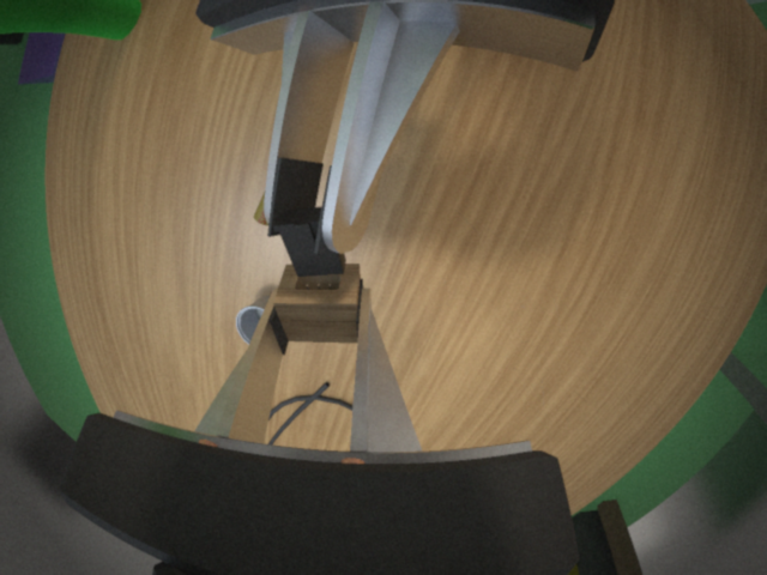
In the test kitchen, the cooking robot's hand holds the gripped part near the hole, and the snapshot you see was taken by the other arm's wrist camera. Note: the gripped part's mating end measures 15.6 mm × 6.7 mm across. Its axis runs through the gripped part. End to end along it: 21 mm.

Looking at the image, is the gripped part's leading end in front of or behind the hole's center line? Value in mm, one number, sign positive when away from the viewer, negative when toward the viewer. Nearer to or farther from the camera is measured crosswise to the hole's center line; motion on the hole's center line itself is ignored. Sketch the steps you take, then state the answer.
Leading end at (321, 268), hole at (317, 282)
Gap along the axis ≈ 10.7 mm
Pushed straight in, it lands at (326, 291)
Its miss has a component of 10.7 px toward the viewer
Scale that way ≈ 2.02 px/mm
Offset = 10.7 / 2.02 = 5.3 mm
=> -5.3
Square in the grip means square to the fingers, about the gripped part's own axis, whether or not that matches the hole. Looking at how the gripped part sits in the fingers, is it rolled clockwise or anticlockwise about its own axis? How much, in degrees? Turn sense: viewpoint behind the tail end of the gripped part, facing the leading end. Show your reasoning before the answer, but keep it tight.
Across its leading end, its midline runs from (299, 270) to (345, 267)
Square in the fingers, that would run from (303, 262) to (341, 275)
So it's rolled about 27° anticlockwise
=> 27° anticlockwise
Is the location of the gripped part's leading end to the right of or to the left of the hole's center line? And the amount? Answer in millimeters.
2.3 mm right
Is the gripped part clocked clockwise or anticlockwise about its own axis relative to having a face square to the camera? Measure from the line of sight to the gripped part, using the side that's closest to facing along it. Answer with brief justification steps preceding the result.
Across its leading end, its midline runs from (299, 270) to (345, 267)
Square to the camera, that would run from (298, 276) to (344, 260)
So it's rolled about 22° clockwise
=> clockwise
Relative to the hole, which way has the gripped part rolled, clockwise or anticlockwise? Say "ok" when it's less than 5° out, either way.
ok
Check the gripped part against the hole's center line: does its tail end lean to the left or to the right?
left
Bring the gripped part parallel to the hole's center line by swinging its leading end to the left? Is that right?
yes
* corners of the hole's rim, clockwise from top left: (298, 275), (340, 275), (338, 289), (294, 289)
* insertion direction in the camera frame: [0.00, 0.69, 0.72]
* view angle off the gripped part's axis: 48°
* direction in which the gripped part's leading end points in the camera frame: [0.10, 0.66, 0.75]
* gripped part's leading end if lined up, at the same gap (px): (313, 259)
